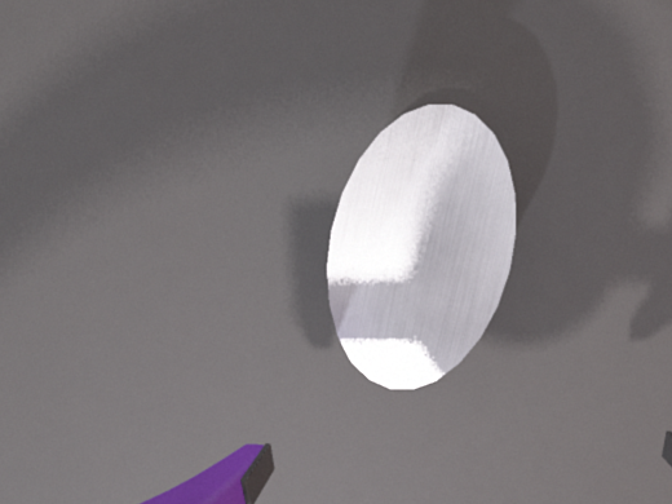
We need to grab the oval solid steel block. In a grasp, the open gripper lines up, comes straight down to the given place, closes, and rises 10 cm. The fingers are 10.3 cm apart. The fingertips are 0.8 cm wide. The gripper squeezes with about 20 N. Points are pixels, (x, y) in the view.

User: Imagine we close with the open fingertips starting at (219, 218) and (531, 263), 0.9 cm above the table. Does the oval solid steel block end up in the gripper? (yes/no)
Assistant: yes
